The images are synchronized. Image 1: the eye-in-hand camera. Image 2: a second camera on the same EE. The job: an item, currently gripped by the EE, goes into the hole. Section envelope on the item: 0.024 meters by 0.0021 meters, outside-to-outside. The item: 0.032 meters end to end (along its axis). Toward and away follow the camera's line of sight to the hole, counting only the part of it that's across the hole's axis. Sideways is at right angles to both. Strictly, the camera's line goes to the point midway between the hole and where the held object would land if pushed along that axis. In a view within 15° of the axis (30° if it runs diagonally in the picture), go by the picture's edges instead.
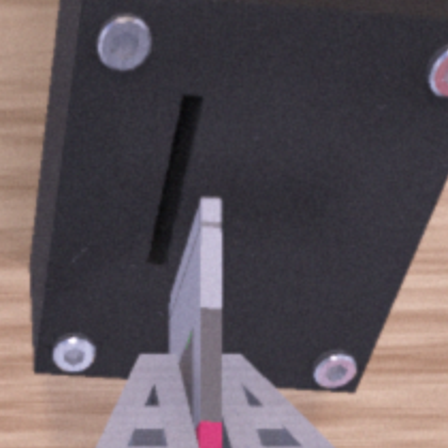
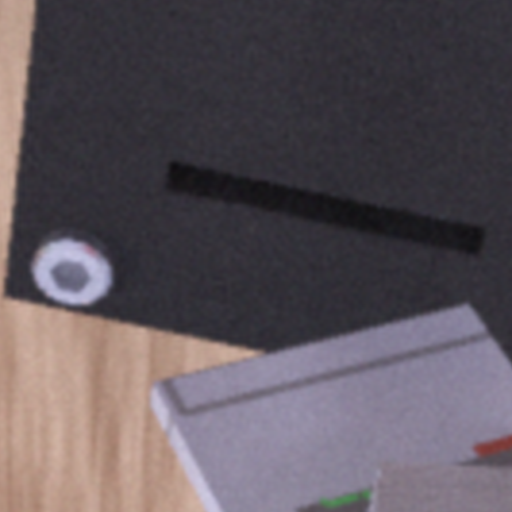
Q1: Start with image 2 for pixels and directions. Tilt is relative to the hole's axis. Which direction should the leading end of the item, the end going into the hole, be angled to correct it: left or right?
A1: right
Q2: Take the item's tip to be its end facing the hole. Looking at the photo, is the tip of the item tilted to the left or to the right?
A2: To the left.
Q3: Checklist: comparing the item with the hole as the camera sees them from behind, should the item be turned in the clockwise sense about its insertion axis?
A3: Yes
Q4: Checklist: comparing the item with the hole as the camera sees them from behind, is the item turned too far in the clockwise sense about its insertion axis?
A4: No
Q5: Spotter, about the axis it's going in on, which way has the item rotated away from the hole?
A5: Counterclockwise
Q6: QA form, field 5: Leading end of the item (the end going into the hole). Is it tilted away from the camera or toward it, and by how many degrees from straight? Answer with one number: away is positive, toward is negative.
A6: -7°
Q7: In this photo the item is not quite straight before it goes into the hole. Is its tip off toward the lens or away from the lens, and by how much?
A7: Toward the lens, 7°
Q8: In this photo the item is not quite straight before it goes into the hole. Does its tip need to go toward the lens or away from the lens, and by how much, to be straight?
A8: Away from the lens, 7°
